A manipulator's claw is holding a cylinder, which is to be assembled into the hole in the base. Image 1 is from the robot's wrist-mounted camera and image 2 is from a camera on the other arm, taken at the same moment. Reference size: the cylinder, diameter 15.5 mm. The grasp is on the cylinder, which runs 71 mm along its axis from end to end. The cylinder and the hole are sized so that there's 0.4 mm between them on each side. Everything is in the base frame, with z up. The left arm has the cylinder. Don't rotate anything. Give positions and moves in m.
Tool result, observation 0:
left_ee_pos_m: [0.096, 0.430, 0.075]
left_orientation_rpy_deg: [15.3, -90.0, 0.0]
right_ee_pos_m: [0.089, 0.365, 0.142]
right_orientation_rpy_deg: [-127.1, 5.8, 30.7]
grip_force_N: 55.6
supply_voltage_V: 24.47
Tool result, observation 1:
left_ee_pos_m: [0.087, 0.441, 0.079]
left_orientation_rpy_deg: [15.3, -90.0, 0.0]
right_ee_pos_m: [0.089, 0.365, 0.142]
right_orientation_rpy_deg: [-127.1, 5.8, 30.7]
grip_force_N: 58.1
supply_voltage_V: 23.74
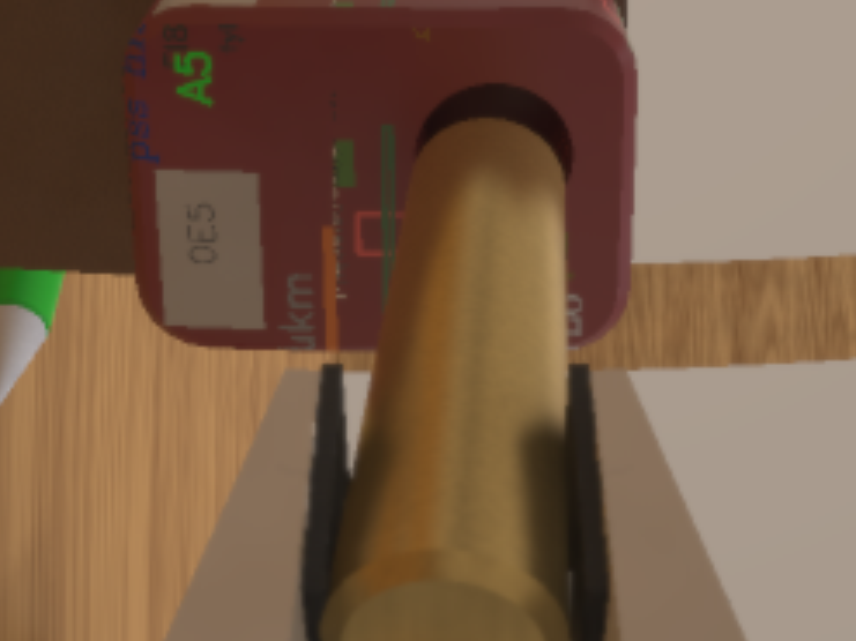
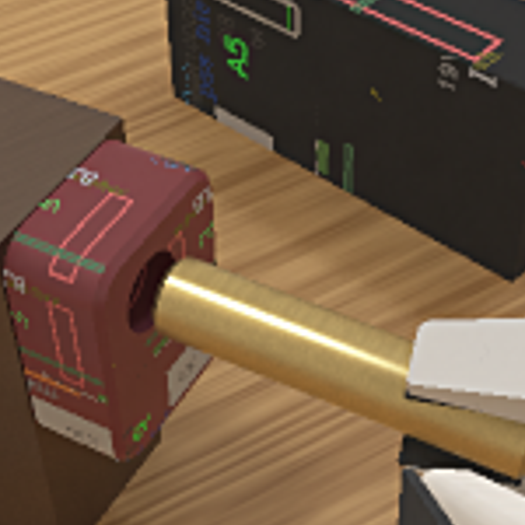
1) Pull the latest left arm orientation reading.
[15.3, -90.0, 0.0]
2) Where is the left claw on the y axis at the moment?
0.441 m
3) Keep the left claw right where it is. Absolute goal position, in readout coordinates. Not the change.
[0.087, 0.441, 0.079]
